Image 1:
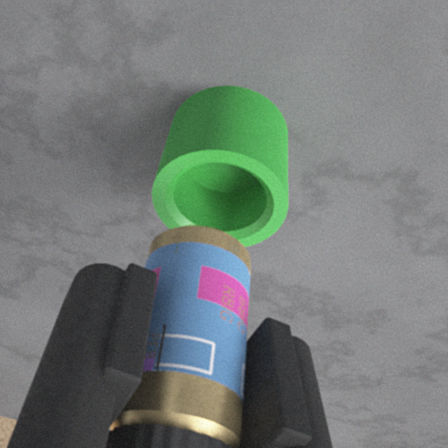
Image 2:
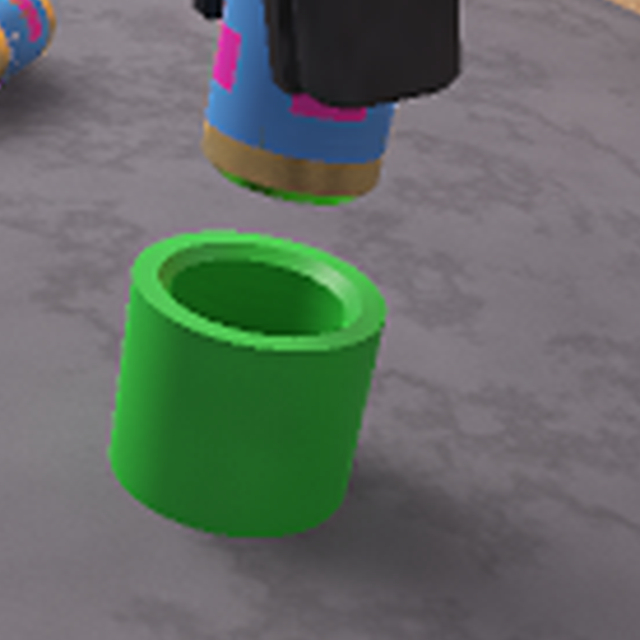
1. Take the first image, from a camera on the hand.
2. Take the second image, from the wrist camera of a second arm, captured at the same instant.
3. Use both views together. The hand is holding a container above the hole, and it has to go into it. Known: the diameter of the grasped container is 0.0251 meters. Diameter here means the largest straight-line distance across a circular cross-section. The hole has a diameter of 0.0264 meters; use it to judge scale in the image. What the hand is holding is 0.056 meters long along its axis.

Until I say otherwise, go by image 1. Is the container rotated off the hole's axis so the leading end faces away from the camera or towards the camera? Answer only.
Towards
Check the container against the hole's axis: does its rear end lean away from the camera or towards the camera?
Away
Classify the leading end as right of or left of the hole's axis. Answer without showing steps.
Left
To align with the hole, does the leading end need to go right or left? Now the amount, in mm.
Right, 3 mm
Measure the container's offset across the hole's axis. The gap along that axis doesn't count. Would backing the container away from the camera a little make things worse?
No
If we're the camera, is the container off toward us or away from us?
toward us
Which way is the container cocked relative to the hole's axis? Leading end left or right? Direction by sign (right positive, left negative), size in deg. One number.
-1
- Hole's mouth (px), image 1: [218, 204]
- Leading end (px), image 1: [200, 252]
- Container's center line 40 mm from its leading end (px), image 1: [175, 420]
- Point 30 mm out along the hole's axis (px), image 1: [205, 294]
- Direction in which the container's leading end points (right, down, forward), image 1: [0.13, -0.74, 0.66]
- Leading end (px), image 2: [287, 176]
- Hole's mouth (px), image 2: [260, 286]
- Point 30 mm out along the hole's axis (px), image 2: [292, 92]
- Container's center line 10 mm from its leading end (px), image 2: [300, 107]
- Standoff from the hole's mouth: 19 mm
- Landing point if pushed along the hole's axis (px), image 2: [267, 296]
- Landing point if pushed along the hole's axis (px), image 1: [209, 200]
